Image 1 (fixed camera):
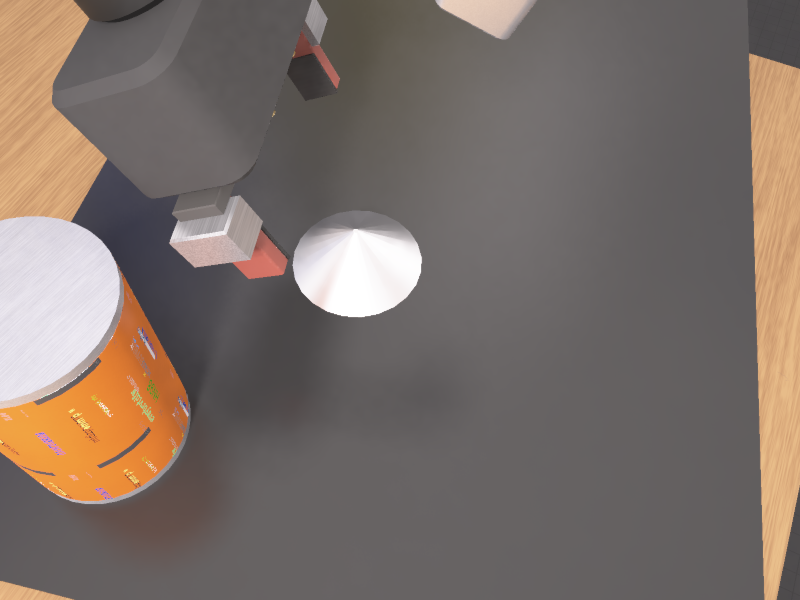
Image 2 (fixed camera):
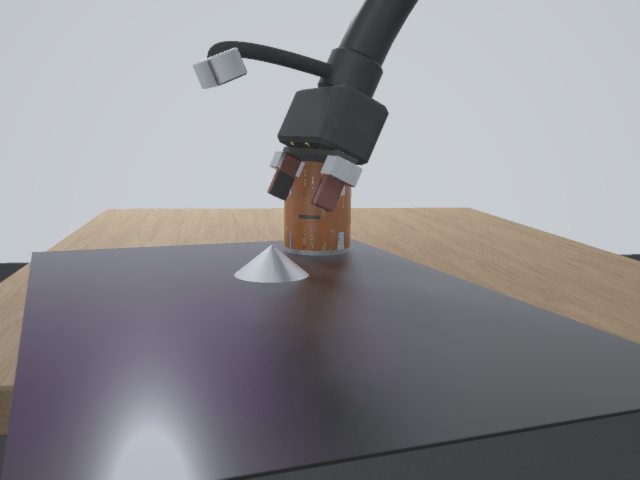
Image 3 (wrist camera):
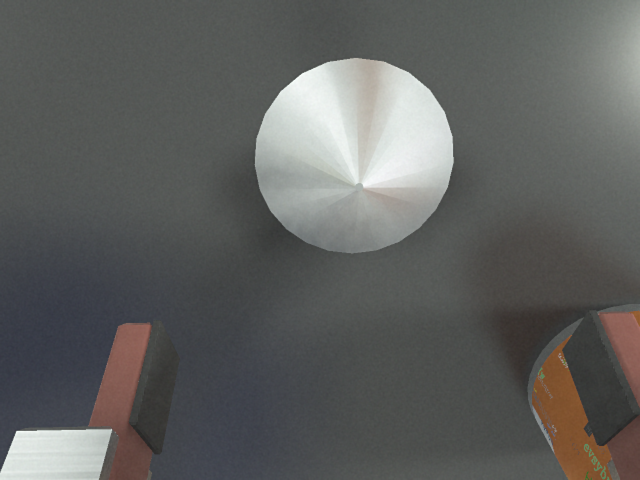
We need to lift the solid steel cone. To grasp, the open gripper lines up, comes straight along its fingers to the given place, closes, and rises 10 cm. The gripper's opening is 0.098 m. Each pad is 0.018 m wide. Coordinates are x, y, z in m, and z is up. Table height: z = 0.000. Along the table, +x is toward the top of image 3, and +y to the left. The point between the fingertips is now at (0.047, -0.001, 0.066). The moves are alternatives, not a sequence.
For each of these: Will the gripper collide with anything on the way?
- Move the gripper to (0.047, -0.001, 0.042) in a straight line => No.
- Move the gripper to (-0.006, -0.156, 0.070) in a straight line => Yes.
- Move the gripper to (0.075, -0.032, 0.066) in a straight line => No.
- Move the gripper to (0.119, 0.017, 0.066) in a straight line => No.
